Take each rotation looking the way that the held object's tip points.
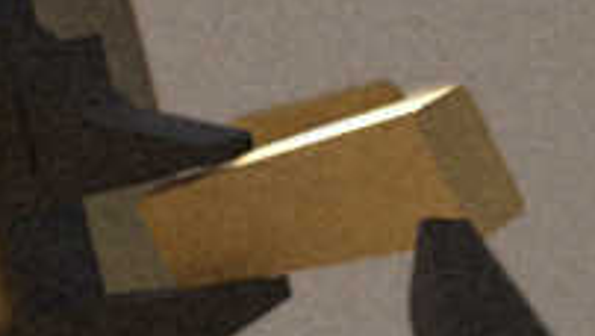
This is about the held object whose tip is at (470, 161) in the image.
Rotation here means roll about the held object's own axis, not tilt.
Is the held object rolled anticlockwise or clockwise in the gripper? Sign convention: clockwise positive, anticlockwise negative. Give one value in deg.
13
